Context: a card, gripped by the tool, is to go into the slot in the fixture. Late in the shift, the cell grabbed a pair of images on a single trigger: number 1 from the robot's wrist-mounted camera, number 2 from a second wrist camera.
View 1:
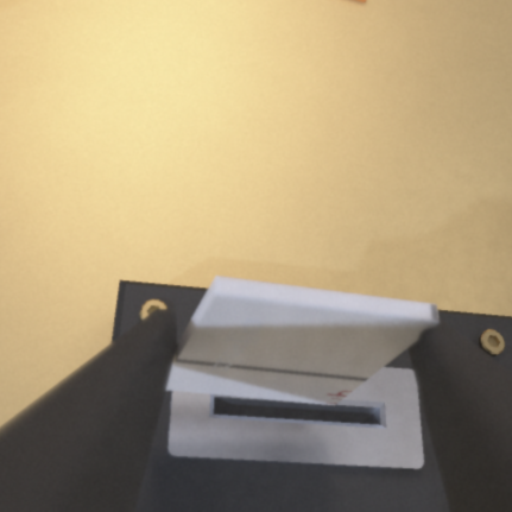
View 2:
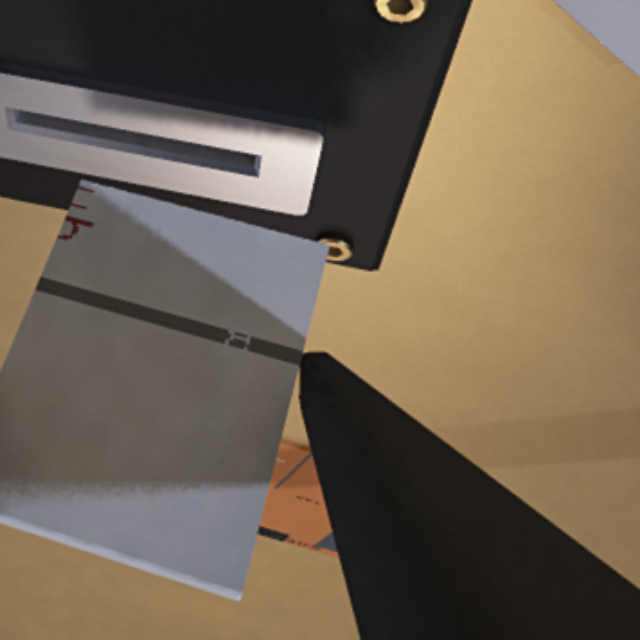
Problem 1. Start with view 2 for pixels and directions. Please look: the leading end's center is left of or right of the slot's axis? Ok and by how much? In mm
right, 8.5 mm
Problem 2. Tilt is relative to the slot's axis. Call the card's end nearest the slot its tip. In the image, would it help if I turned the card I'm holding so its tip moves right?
No
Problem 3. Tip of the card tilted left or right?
Right
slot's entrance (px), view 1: (299, 409)
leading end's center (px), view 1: (249, 390)
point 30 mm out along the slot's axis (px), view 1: (363, 335)
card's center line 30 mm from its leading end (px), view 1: (324, 306)
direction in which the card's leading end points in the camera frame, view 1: [-0.30, 0.52, 0.80]
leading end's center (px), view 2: (203, 216)
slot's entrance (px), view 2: (131, 142)
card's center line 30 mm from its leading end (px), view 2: (99, 524)
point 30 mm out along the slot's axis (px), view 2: (45, 428)
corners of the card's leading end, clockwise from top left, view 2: (81, 178), (330, 244), (327, 255), (82, 190)
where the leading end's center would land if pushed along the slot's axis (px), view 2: (216, 159)
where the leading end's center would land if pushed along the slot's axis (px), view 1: (240, 404)
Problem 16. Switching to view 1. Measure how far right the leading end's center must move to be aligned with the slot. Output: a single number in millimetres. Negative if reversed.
8.5
